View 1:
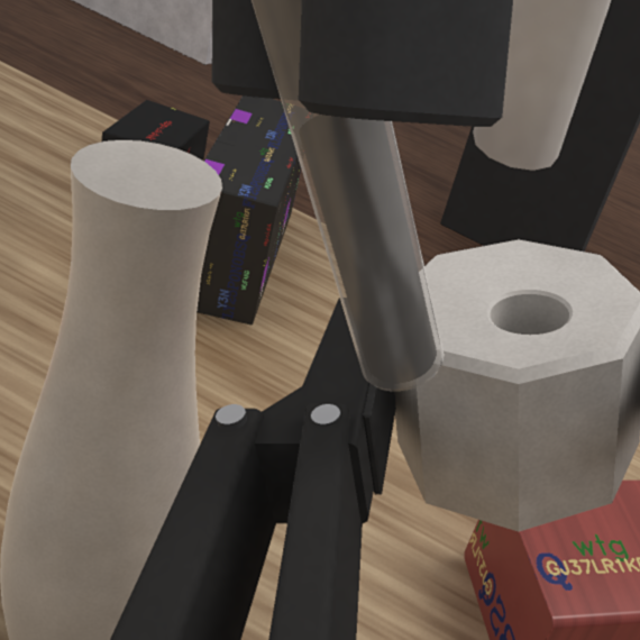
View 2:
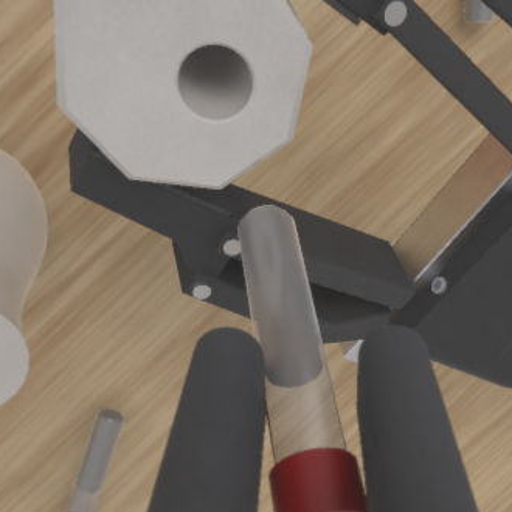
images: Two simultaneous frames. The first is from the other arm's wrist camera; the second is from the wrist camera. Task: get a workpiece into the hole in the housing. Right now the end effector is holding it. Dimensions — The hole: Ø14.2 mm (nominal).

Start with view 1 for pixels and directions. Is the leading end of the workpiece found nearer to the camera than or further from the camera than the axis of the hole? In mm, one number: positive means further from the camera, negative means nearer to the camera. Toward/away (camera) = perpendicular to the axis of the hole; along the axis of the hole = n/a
-21.8

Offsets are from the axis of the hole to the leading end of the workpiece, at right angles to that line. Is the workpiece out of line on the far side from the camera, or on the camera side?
On the camera side, 21.8 mm.

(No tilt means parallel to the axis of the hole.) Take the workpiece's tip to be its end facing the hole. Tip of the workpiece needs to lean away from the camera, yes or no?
No

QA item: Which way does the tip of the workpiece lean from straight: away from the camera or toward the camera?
The tip leans 3° away from the camera.

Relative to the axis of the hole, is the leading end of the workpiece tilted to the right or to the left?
Right

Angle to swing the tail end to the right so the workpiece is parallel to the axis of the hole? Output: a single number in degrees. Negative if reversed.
7
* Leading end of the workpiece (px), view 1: [404, 366]
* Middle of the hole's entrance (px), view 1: [529, 311]
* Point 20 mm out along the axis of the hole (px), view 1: [530, 208]
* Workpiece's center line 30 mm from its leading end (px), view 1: [359, 192]
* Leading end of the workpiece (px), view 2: [266, 226]
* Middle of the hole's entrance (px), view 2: [216, 85]
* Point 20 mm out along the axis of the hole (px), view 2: [226, 133]
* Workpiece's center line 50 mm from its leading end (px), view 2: [302, 416]
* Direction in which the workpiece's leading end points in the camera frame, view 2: [-0.19, -0.80, 0.57]
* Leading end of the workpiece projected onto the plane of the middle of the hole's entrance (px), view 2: [263, 215]
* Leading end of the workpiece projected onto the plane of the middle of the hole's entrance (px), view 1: [406, 389]

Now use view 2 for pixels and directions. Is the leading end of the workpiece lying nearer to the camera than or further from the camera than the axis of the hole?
Further

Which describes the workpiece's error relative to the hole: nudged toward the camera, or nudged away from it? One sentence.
It's nudged away from the camera.
